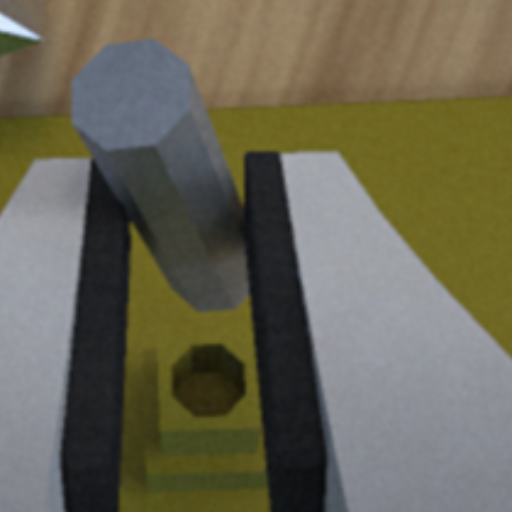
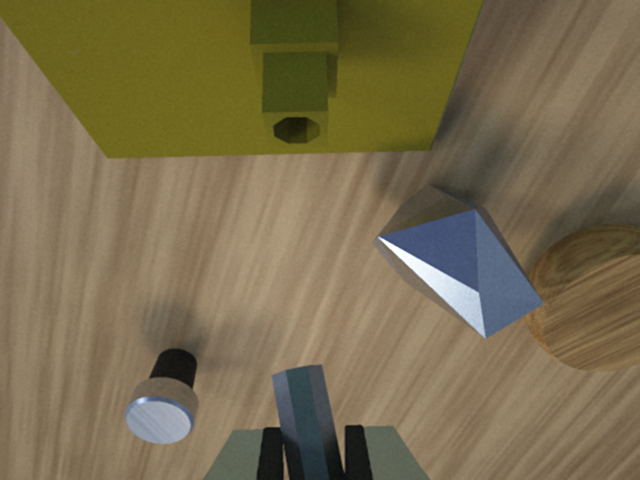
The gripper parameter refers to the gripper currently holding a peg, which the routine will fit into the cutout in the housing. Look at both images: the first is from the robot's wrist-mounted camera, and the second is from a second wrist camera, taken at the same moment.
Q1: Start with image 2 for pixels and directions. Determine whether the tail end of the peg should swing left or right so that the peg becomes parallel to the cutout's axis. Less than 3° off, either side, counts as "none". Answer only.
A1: left
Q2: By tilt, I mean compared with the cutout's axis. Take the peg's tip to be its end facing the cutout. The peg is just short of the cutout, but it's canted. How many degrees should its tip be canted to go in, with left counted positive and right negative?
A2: -10°
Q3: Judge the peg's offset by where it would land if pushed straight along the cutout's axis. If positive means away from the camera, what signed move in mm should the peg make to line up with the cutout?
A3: +2.5 mm
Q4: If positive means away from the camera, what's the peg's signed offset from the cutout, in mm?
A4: -2.5 mm
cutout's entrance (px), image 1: (208, 379)
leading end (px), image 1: (215, 268)
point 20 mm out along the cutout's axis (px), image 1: (209, 320)
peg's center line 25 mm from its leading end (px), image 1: (143, 121)
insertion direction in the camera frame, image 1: [0.06, 0.42, 0.90]
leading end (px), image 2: (297, 371)
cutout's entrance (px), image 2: (296, 130)
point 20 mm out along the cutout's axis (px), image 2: (297, 240)
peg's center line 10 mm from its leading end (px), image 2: (311, 448)
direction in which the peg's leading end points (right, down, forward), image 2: [-0.20, -0.91, 0.36]
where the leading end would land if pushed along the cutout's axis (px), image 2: (295, 122)
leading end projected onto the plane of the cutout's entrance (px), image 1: (210, 402)
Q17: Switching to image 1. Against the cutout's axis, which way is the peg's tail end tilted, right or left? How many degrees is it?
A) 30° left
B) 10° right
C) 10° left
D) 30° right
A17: C
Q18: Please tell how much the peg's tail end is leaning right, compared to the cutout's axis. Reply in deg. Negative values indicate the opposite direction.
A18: -10
